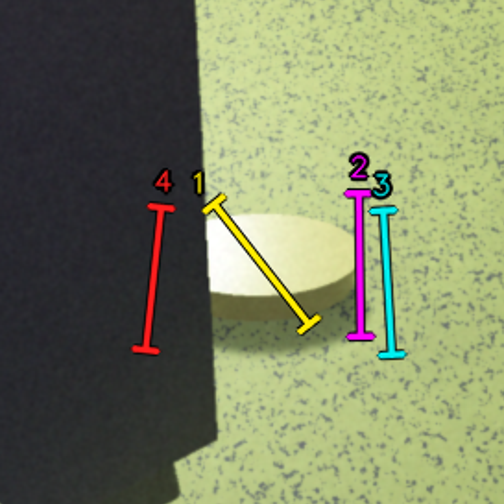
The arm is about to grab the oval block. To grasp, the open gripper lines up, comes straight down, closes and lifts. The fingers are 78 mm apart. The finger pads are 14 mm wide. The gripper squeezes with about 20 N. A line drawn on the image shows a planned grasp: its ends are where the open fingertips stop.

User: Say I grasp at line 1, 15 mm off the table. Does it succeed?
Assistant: Yes.
